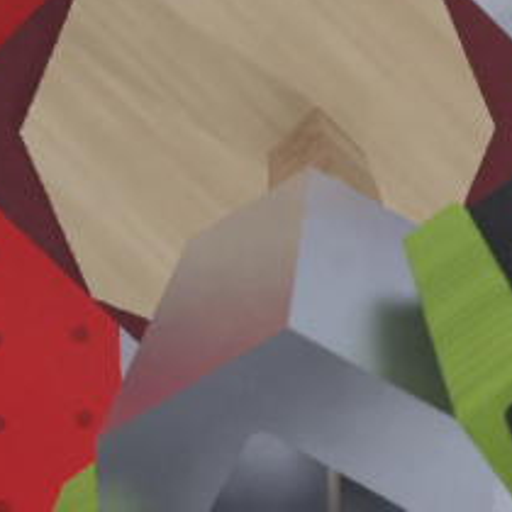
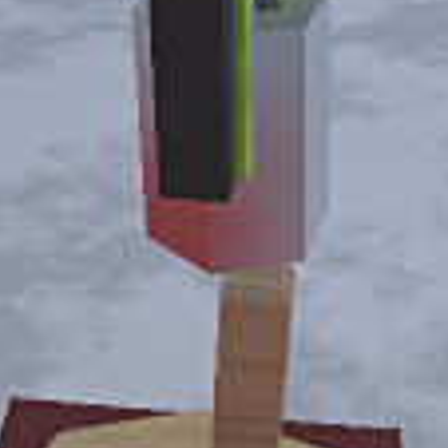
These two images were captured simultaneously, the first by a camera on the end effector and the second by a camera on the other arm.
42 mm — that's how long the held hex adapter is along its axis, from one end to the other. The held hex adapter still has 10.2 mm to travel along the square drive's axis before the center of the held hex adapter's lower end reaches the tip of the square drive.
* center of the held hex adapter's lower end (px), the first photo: (314, 308)
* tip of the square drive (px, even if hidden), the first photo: (341, 286)
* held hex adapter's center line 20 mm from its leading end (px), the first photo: (307, 397)
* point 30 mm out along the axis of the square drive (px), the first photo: (367, 420)
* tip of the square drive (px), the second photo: (258, 272)
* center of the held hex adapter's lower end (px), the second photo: (238, 224)
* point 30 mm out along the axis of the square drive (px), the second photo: (270, 117)
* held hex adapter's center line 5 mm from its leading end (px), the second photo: (238, 199)
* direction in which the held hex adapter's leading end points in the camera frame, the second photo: [0.03, 0.82, 0.57]
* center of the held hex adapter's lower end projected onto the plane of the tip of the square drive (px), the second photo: (235, 275)
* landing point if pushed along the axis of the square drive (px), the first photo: (310, 272)
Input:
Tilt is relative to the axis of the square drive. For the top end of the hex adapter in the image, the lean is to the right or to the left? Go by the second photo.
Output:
left
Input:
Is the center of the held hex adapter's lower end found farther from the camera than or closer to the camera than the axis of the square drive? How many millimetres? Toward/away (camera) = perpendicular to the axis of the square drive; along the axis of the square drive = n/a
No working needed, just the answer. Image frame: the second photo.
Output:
1.3 mm closer
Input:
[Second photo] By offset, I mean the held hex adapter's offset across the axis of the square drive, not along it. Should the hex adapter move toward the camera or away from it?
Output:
away
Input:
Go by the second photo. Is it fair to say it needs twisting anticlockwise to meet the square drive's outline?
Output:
No
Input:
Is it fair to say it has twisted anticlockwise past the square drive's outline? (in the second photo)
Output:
Yes
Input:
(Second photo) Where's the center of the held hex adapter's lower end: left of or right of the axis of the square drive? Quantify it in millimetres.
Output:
4.0 mm left
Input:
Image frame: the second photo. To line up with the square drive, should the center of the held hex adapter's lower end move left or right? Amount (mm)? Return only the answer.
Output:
4.0 mm right
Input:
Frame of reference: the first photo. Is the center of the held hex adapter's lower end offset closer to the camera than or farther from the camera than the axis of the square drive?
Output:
closer
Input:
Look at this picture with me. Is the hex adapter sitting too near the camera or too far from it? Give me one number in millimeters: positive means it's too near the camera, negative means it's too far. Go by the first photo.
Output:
+2.4 mm
